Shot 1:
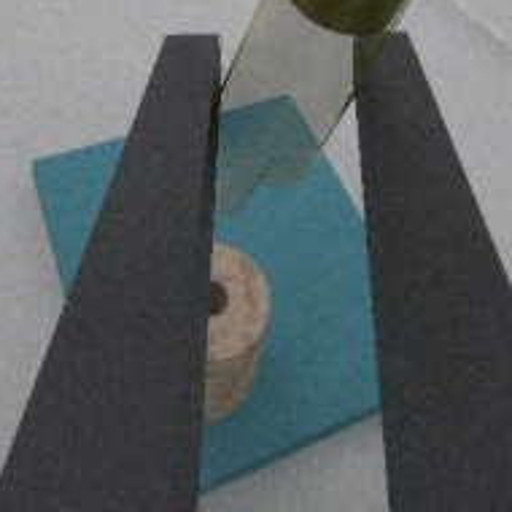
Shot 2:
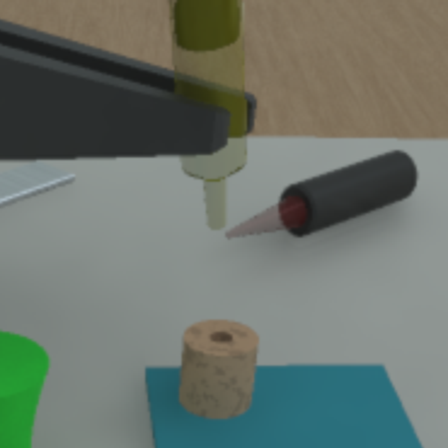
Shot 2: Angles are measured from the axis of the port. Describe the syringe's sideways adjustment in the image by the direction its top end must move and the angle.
Right, 7°

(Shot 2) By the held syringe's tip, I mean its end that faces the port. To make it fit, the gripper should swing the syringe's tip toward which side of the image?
Left

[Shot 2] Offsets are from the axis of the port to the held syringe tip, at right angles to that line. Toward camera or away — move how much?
1 mm toward the camera.

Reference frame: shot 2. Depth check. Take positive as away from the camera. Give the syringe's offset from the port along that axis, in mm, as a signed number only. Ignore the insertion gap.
+1

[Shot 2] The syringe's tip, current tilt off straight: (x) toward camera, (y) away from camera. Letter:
y

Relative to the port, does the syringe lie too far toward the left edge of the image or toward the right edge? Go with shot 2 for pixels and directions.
It lies too far toward the left edge.

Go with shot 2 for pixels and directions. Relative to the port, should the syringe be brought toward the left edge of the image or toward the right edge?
It should be brought toward the right edge.
